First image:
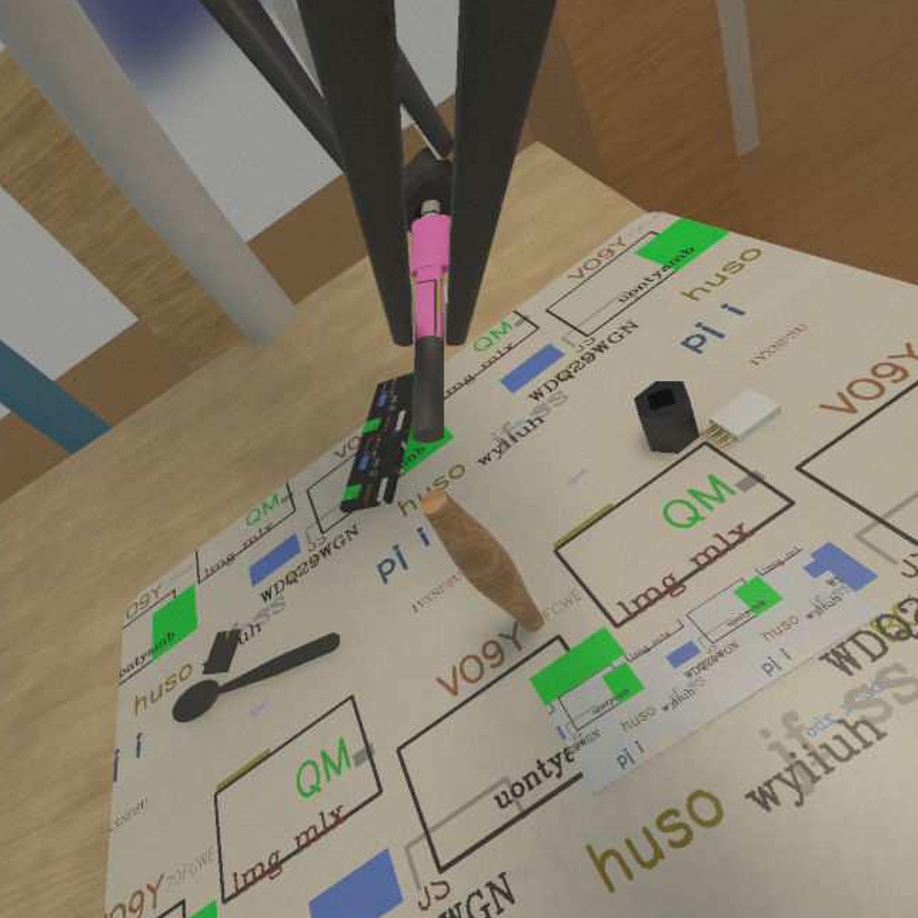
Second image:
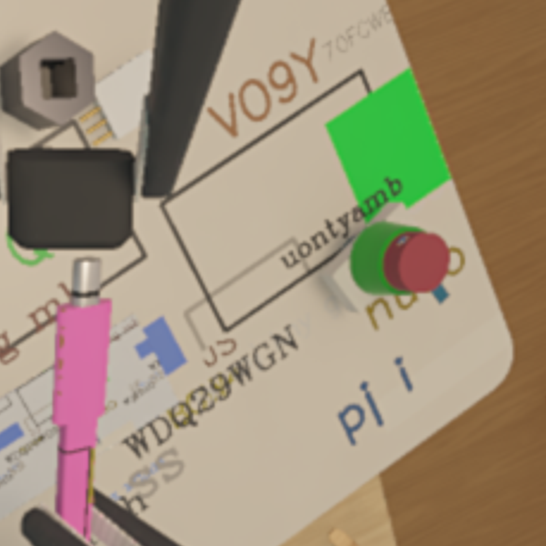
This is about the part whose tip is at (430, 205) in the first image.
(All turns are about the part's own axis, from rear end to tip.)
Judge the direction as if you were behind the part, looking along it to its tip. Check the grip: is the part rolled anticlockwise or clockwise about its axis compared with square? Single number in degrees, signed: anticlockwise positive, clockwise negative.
12
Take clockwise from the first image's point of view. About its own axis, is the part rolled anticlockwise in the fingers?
yes
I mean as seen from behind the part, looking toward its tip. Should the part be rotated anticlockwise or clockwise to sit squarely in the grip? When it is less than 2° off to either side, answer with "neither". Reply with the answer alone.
clockwise
